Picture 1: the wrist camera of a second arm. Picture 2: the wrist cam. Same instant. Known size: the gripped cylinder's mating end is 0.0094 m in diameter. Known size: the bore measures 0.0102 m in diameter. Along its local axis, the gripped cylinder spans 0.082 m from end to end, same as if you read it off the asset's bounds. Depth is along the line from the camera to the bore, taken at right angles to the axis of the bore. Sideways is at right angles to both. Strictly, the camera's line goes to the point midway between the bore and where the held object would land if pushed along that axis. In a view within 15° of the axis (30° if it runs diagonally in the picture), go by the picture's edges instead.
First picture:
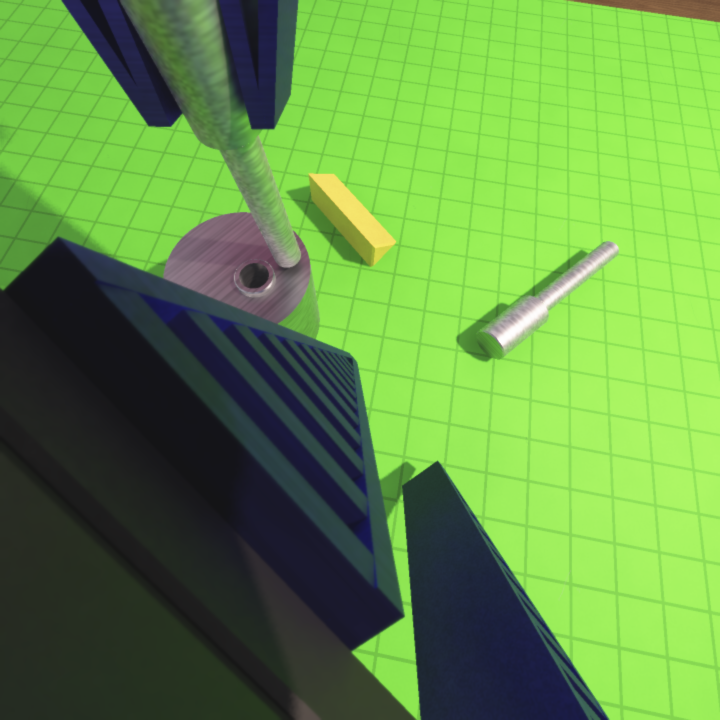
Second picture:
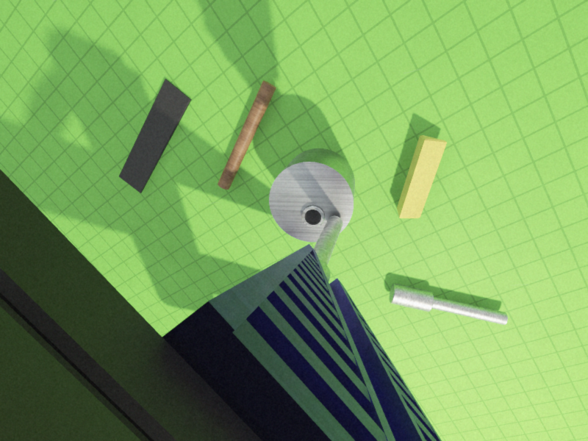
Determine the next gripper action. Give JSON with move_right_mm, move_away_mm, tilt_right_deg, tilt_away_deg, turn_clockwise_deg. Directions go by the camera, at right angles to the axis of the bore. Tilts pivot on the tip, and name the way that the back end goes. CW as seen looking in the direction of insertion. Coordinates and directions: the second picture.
{"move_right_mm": -13.6, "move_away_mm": 0.5, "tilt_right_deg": 5, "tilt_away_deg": -2, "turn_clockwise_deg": 0}
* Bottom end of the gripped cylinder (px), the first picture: [287, 255]
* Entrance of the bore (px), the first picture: [254, 275]
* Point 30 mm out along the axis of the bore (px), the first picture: [225, 213]
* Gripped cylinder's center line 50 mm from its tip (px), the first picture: [235, 133]
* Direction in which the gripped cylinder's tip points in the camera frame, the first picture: [0.03, 0.25, 0.97]
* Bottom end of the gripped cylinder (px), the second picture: [335, 223]
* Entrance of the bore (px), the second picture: [312, 217]
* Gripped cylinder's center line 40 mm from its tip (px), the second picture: [320, 257]
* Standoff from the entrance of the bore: 0.6 mm
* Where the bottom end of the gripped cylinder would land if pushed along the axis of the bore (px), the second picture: [335, 222]
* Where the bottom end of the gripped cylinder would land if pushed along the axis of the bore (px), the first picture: [287, 256]

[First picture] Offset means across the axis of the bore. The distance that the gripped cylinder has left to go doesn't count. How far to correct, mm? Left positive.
13.2 mm

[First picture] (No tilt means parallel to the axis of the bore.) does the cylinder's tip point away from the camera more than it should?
yes

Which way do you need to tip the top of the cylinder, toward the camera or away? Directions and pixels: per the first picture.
away
